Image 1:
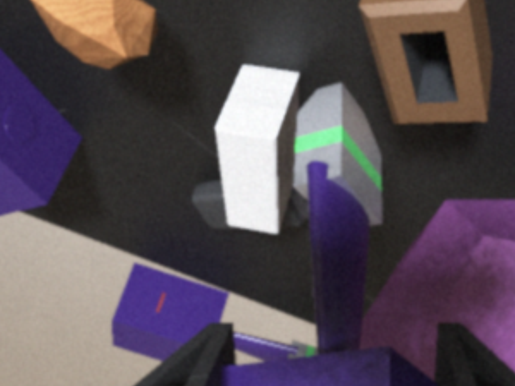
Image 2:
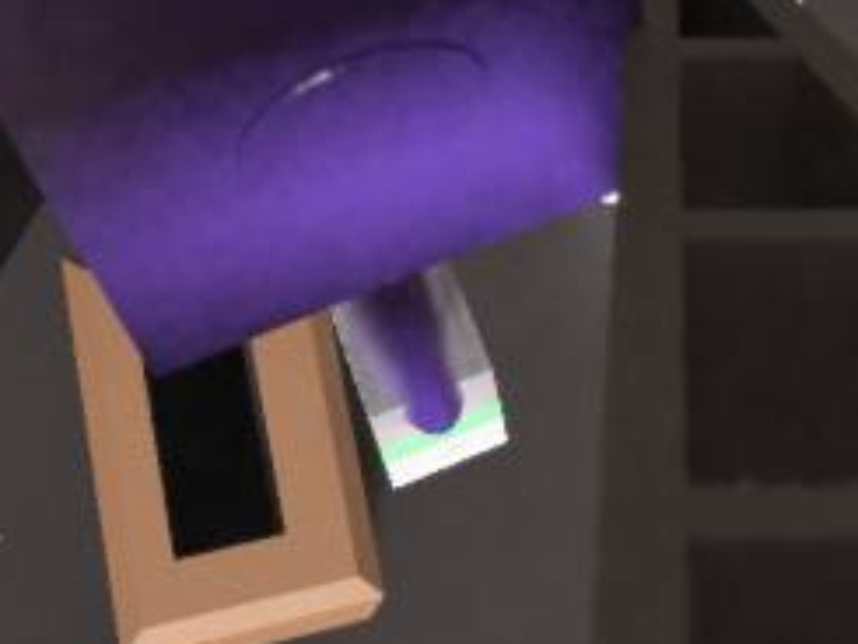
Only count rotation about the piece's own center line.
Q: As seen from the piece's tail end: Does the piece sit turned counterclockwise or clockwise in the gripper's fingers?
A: Counterclockwise

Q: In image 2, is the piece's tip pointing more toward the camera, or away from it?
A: Away

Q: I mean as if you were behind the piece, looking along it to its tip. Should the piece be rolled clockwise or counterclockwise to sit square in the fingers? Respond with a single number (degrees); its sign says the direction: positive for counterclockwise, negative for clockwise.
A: -23

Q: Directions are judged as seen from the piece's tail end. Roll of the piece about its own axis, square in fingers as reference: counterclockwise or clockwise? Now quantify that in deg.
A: 23° counterclockwise

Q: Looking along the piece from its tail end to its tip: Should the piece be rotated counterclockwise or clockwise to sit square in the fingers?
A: Clockwise
